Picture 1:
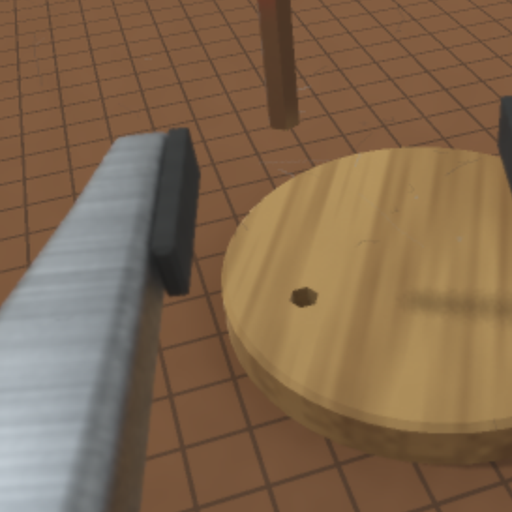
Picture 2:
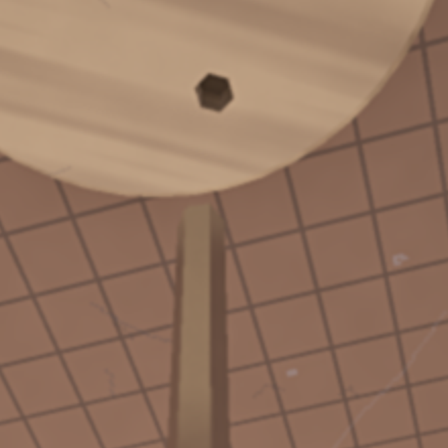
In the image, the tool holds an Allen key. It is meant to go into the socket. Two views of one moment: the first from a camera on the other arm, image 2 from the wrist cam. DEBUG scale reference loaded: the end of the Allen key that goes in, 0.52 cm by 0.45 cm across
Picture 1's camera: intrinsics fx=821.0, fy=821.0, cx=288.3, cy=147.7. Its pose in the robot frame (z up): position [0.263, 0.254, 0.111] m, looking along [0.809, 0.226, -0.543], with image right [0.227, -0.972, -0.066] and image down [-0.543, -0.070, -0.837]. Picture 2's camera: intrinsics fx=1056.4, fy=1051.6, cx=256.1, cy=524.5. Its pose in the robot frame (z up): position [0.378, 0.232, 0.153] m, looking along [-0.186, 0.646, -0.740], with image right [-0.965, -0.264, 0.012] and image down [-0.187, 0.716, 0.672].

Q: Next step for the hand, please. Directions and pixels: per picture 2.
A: Turn the Allen key 22° clockwise, as seen from its back end. Shift the Allen key 1 mm right and 1 mm towards the camera. Then guide it straight in.
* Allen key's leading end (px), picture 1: (284,123)
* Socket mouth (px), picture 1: (303,297)
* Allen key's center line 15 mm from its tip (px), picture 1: (276,37)
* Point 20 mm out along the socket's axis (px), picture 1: (297,208)
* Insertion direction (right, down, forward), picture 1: [0.07, 0.84, 0.54]
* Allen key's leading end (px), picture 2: (201,222)
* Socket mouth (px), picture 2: (214,92)
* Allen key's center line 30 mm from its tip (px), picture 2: (199,379)
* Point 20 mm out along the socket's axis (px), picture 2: (211,153)
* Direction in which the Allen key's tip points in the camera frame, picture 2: [-0.03, -0.68, 0.74]
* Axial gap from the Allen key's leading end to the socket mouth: 36 mm
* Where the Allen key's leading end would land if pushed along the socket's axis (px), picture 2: (208,100)
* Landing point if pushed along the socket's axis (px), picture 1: (298,294)
